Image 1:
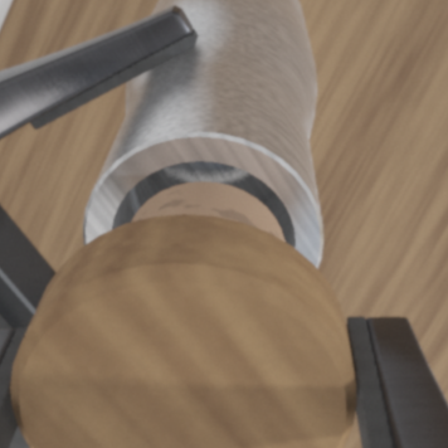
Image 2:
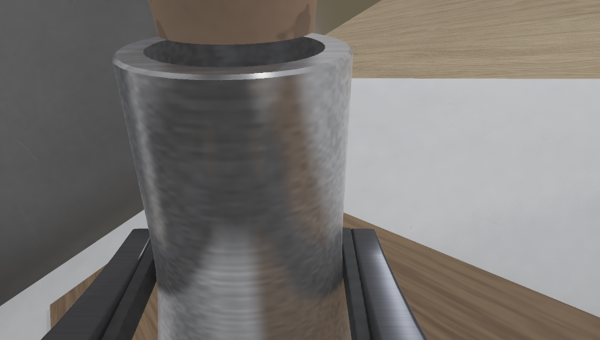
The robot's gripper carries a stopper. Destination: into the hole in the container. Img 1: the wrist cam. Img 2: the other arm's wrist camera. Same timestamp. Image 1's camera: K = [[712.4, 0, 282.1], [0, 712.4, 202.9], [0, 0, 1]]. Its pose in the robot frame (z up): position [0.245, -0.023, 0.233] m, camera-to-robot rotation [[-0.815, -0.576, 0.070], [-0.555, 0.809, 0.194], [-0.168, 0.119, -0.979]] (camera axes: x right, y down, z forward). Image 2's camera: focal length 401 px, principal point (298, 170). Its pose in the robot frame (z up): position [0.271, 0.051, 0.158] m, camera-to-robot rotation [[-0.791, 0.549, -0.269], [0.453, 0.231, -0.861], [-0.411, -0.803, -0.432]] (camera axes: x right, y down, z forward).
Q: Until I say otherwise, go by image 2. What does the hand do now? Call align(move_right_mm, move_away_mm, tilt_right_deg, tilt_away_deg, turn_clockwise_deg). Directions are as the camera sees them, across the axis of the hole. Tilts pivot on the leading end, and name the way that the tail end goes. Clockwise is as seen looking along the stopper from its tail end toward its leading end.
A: align(-0.2, -0.3, 0, 0, 0)
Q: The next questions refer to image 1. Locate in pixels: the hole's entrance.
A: (204, 244)
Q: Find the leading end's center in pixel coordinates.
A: (205, 253)
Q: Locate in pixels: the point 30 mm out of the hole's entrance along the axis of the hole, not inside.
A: (180, 437)
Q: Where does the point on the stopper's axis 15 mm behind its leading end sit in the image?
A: (195, 334)
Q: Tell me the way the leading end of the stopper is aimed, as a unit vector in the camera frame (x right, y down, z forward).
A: [-0.03, -0.47, 0.88]
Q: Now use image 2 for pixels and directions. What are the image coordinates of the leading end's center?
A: (237, 29)
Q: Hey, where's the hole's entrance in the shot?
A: (236, 46)
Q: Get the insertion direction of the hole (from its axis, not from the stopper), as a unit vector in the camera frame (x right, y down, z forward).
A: [0.00, 0.89, 0.46]
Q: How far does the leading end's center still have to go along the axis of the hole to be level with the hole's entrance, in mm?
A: 2 mm
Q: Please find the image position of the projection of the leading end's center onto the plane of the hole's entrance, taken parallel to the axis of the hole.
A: (238, 45)
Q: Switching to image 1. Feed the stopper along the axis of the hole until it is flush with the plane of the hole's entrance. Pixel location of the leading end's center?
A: (206, 244)
